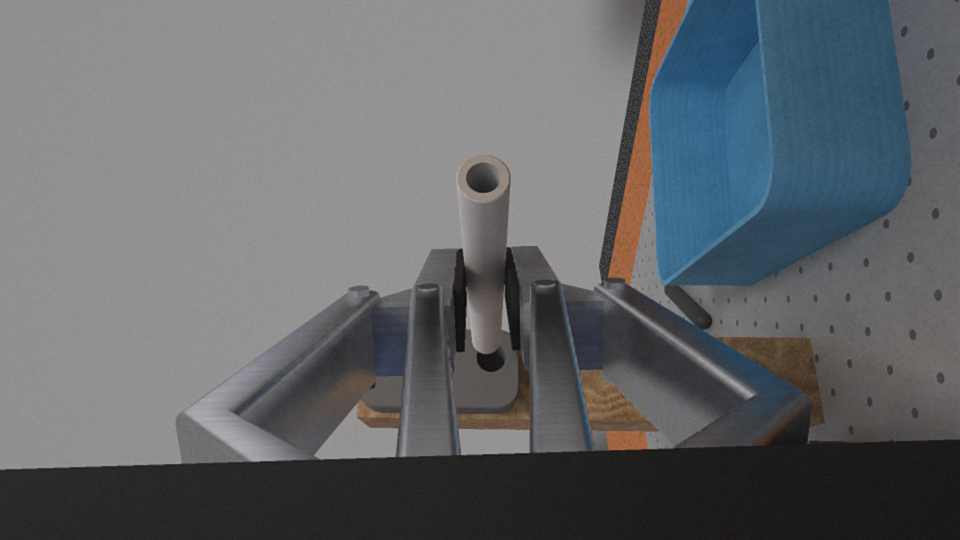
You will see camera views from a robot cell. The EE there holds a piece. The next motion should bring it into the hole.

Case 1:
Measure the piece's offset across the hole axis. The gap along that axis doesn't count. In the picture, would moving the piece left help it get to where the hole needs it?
No

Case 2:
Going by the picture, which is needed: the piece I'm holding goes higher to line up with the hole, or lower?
lower
